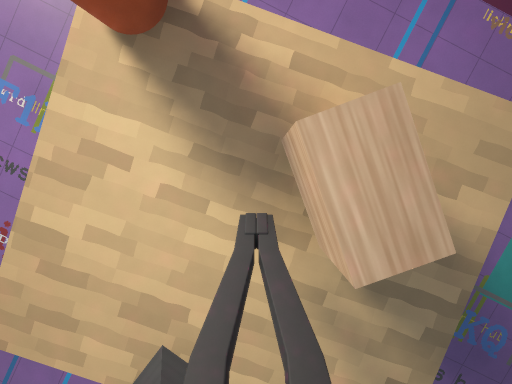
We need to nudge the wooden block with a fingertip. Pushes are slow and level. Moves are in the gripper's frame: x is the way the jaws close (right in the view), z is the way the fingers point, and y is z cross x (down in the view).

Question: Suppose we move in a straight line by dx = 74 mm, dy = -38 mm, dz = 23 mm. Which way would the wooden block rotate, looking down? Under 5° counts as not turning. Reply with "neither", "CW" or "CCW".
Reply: CW
